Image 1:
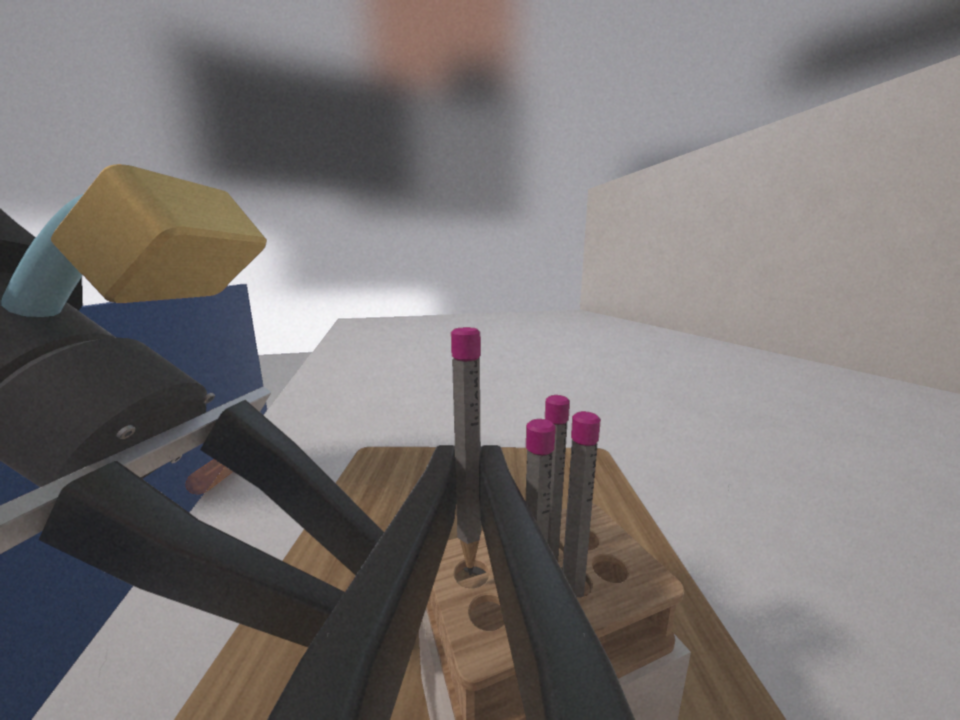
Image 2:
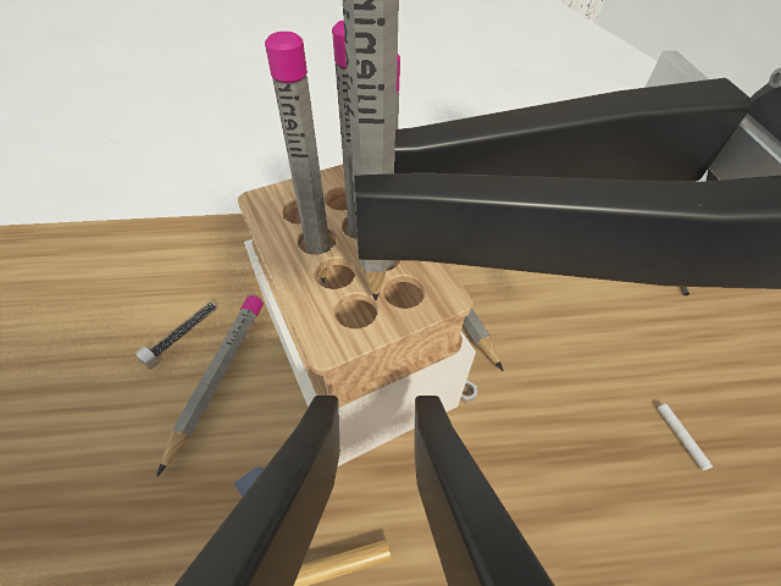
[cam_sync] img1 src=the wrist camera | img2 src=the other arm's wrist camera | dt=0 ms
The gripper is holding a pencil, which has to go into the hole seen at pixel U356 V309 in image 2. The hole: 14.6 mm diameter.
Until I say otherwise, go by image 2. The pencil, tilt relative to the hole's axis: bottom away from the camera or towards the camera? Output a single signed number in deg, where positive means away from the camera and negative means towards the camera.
0.5
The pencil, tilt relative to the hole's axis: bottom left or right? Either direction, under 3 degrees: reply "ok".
ok
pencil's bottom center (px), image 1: [470, 574]
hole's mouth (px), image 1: [472, 572]
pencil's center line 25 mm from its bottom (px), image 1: [469, 521]
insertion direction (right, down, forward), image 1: [0.00, 0.97, 0.26]
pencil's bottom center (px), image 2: [375, 299]
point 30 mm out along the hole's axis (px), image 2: [351, 248]
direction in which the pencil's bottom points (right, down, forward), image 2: [-0.02, 0.61, 0.79]
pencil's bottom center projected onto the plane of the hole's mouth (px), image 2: [375, 309]
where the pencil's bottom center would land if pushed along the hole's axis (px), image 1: [470, 586]
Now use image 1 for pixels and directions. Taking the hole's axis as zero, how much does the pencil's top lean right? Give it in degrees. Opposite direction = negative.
-0.5
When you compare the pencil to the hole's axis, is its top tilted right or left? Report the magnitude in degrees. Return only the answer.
0.5 degrees left
